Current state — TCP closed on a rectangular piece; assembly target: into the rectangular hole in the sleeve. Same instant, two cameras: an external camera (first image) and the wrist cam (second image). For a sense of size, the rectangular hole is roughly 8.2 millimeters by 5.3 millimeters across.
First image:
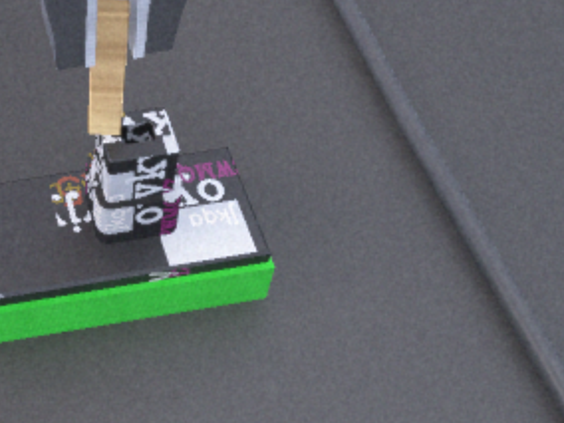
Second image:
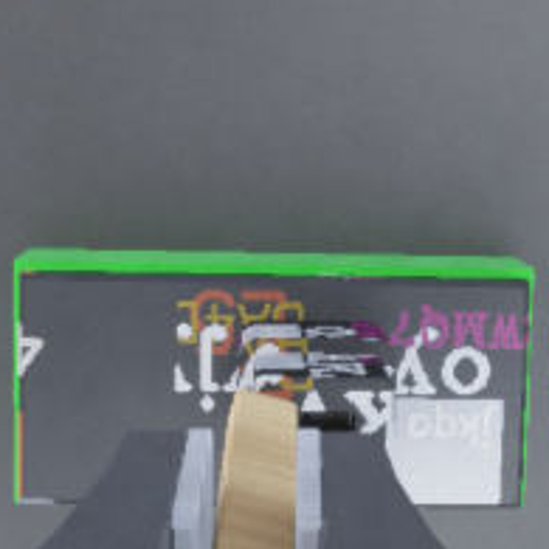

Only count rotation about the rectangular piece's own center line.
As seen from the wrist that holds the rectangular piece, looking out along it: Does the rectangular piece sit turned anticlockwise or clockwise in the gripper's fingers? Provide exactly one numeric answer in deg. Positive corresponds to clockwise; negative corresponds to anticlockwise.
15

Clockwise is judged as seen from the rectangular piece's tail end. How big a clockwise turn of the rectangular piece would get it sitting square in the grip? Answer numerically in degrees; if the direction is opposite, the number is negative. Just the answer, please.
-15

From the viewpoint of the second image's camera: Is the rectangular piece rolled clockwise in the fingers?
Yes

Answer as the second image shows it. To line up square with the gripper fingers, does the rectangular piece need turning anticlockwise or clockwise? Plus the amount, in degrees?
15 deg anticlockwise
